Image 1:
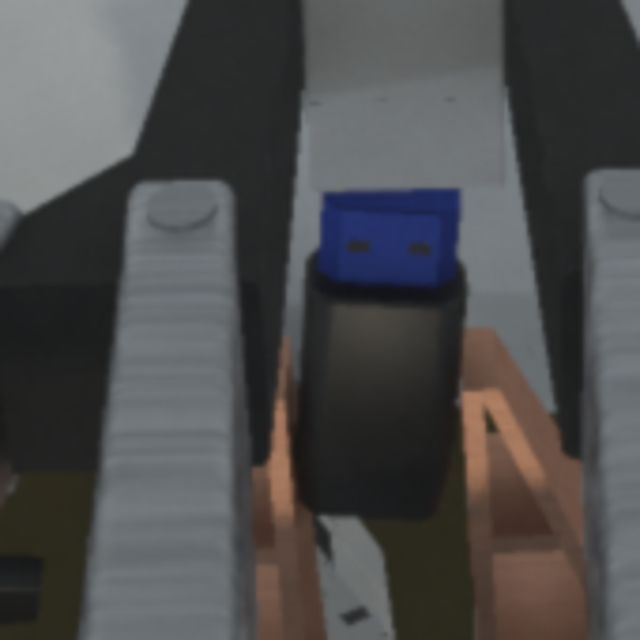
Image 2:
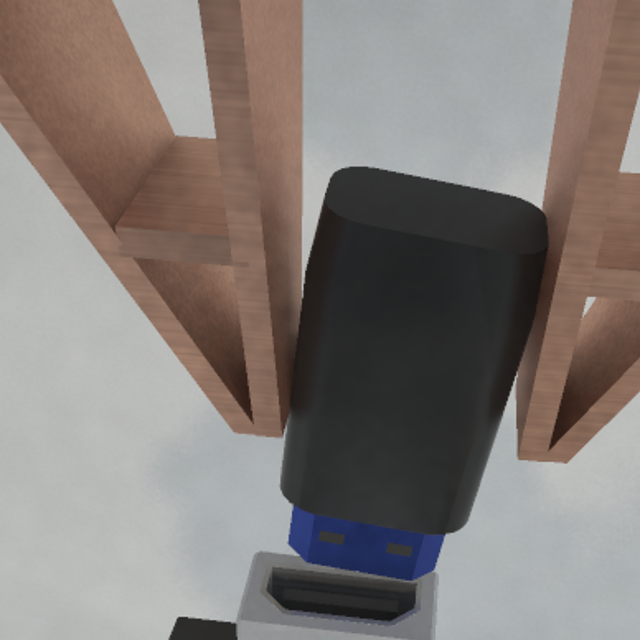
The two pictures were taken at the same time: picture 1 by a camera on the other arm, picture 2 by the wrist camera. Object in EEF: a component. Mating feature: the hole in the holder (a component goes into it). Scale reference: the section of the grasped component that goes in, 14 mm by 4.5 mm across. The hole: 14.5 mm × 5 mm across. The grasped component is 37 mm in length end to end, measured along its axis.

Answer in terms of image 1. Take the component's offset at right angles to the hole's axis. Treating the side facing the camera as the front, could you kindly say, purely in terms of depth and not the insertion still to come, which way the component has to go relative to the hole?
Toward the front
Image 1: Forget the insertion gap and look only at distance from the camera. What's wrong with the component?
Too far from the camera.
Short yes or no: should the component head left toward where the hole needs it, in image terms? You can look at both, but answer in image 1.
No
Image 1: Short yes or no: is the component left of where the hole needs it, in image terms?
Yes
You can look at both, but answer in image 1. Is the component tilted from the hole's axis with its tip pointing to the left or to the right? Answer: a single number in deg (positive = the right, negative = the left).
5
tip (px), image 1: (391, 196)
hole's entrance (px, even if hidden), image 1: (406, 162)
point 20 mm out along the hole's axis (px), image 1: (412, 330)
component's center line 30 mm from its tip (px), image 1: (374, 437)
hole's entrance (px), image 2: (341, 595)
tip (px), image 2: (361, 555)
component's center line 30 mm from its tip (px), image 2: (420, 289)
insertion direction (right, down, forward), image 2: [-0.08, 0.76, 0.65]
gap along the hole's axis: 4.7 mm
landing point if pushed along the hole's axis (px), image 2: (359, 587)
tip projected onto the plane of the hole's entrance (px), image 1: (390, 155)
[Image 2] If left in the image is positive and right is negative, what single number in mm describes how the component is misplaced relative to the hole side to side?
-1.7 mm
